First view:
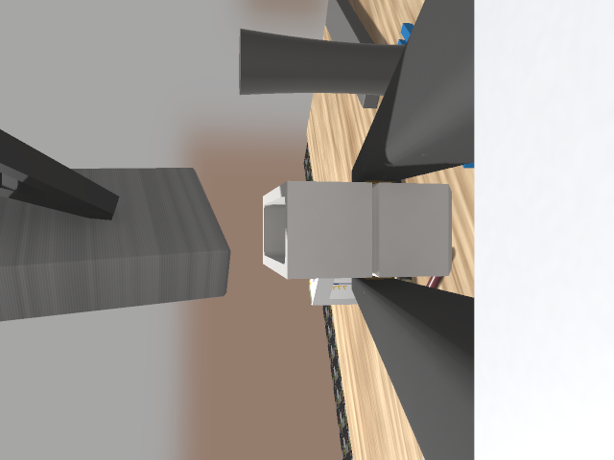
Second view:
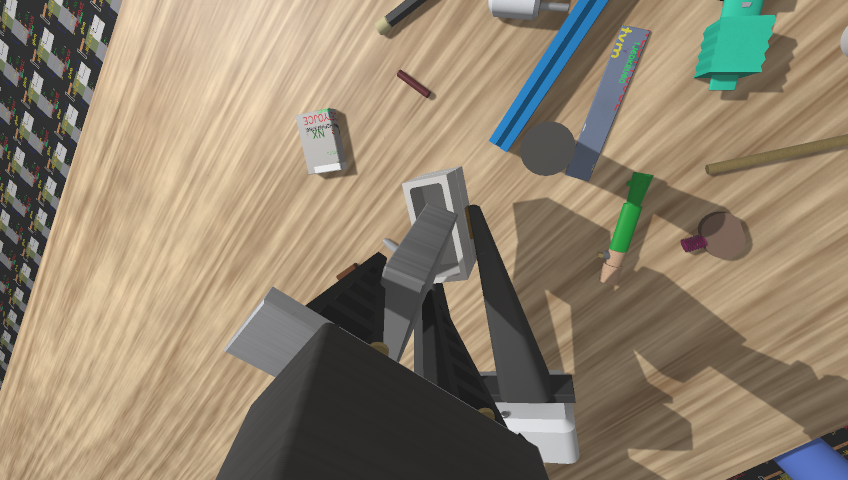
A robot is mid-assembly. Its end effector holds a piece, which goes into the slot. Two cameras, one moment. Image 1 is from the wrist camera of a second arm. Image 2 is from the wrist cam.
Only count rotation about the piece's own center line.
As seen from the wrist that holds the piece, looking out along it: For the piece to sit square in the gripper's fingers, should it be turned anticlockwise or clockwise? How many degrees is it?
26° clockwise
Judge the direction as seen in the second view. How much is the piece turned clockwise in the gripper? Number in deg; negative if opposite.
-26
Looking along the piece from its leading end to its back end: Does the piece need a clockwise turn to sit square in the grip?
No
